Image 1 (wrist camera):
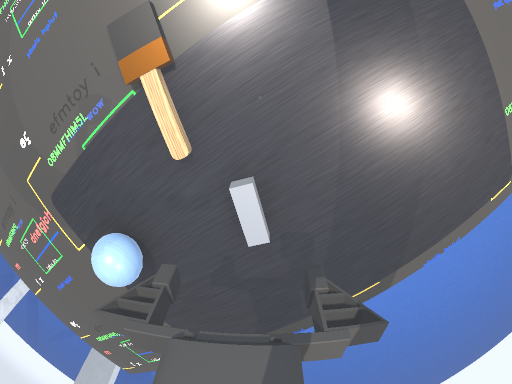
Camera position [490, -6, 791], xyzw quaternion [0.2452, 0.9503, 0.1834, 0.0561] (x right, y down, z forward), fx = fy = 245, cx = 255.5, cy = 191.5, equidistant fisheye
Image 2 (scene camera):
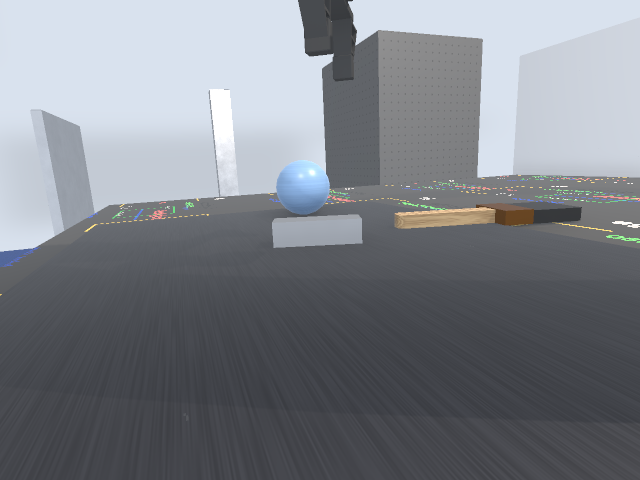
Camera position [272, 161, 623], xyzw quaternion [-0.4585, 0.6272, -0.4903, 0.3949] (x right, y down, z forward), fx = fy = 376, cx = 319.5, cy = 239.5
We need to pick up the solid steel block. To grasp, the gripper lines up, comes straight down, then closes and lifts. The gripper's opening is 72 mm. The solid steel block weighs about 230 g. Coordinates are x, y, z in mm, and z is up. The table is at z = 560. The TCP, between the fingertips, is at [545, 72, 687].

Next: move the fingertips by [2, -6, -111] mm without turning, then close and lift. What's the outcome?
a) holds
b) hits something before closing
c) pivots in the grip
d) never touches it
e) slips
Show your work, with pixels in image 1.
Open fingertips: [207, 195] and [282, 195]
Their height above the table: 15 mm
Way in: clear.
The fingers overlap it by 4 mm from their tips.
Width at the pads: 26 mm
Once gripped, the pads press on it head-on.
Weight: about 230 g
Center of mass: [250, 212], 23 mm horizontally from the middle of where it's gripped
The pads can hold that.
Answer: a

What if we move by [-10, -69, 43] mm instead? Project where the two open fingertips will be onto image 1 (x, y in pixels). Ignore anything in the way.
[61, 203] and [262, 209]

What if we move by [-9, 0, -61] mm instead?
[210, 220] and [302, 221]

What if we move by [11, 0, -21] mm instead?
[176, 259] and [283, 263]
